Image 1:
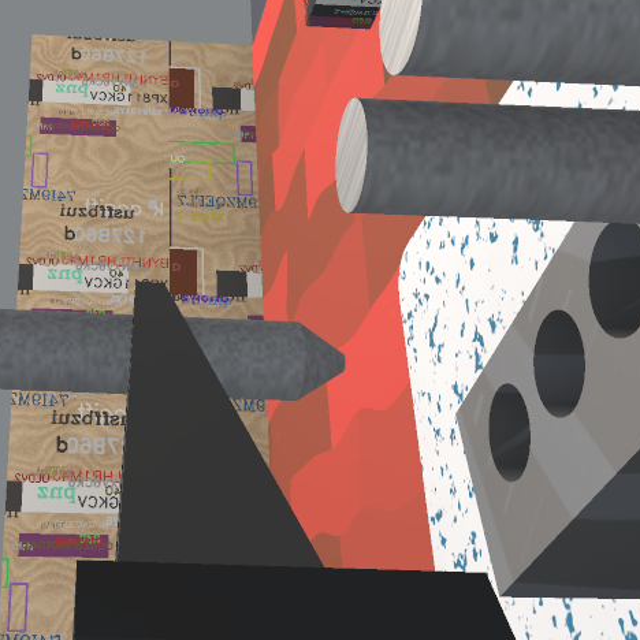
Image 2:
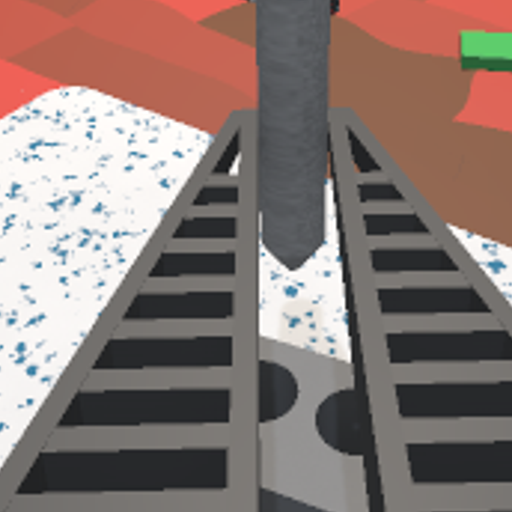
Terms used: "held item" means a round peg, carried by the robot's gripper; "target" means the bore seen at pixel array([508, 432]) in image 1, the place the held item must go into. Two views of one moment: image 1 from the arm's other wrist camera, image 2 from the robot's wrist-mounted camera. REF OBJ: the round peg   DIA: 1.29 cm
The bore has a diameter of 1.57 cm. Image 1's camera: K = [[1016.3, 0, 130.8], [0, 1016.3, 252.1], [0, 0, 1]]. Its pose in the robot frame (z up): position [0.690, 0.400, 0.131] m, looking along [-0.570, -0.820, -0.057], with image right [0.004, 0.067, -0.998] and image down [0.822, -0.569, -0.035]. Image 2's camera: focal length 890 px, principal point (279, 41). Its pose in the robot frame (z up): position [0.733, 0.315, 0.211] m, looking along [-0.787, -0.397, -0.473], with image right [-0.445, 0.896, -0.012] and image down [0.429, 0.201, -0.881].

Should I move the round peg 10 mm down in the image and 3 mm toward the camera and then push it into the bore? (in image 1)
Yes. It's already straight, so go ahead.
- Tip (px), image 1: (343, 363)
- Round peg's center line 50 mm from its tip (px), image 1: (36, 350)
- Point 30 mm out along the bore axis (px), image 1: (325, 427)
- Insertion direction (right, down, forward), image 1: [1.00, 0.03, 0.06]
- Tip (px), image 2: (292, 265)
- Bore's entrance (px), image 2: (260, 390)
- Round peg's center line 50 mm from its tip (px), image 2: (292, 46)
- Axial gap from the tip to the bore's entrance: 26 mm
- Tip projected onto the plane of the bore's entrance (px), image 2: (293, 358)
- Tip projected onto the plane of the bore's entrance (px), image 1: (500, 367)
